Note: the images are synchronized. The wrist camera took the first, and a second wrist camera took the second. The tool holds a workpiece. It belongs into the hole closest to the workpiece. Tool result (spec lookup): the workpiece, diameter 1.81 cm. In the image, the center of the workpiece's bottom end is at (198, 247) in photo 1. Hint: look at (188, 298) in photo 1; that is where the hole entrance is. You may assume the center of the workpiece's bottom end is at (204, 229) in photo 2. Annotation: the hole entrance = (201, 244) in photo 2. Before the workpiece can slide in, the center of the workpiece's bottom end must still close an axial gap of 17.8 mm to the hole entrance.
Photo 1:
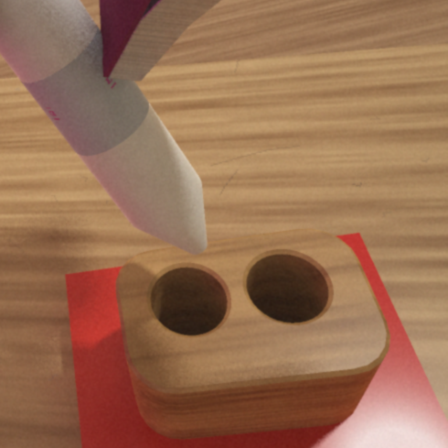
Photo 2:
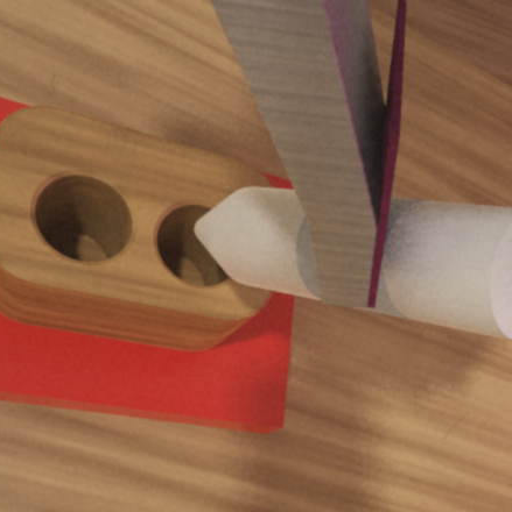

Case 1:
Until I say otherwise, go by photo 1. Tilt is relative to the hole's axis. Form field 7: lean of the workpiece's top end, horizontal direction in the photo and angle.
Left, 26.0°
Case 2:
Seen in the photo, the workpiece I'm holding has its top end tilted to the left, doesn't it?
Yes
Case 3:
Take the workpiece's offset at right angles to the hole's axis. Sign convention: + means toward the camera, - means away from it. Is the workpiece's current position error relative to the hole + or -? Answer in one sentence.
The error is -.
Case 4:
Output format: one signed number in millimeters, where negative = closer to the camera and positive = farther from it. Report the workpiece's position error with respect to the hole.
4
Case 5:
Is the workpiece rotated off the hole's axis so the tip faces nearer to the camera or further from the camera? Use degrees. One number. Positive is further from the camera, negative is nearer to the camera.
-13.7
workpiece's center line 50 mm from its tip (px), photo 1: (81, 85)
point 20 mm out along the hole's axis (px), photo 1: (186, 258)
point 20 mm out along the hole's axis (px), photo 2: (225, 212)
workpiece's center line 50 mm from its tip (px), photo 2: (384, 255)
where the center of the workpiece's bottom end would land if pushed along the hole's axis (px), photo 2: (184, 256)
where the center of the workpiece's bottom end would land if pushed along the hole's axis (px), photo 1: (198, 283)
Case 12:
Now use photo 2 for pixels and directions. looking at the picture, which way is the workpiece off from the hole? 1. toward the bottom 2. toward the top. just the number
1
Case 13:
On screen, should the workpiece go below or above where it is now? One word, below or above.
above
